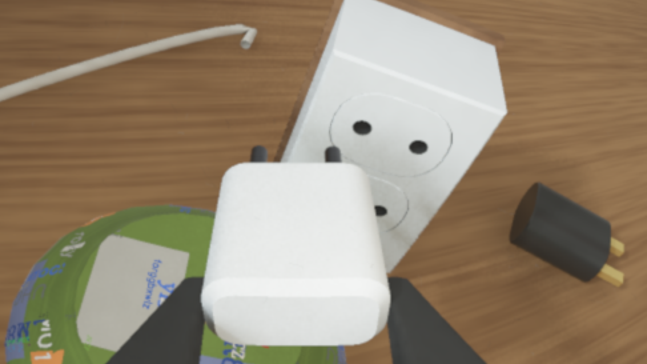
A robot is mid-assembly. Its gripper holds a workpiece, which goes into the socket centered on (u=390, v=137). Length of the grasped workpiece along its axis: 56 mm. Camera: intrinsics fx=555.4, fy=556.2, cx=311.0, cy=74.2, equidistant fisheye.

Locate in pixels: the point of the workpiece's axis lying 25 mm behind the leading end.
[295, 212]
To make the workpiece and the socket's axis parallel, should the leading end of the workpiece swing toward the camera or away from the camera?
Toward
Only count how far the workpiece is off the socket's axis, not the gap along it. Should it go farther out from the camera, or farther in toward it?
Farther out from the camera, 13.0 mm.
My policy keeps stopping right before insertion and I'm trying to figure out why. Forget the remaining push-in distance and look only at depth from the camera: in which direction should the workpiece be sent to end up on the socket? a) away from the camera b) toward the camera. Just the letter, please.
a
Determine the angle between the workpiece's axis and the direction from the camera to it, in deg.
33
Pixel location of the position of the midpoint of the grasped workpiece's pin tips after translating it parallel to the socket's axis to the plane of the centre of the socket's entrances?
[312, 90]
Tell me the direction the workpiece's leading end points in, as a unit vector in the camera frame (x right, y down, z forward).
[-0.02, -0.43, 0.90]
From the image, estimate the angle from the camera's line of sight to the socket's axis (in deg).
41
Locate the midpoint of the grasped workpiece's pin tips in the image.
[295, 151]
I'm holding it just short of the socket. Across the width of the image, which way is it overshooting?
To the left.
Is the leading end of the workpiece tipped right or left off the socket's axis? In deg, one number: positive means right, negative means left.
-10
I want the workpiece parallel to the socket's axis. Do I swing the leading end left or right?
Right
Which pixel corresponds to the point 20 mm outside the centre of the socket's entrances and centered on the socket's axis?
[386, 184]
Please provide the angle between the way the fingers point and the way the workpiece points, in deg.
0
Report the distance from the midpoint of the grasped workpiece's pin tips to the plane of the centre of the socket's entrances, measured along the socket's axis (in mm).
26.8
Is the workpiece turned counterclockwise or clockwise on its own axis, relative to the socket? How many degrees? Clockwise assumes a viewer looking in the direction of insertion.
17° counterclockwise
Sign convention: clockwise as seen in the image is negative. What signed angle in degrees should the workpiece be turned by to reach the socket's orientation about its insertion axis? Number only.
-17
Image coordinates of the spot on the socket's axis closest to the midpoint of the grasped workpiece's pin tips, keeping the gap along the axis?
[384, 201]
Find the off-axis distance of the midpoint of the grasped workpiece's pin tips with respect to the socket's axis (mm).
28.8
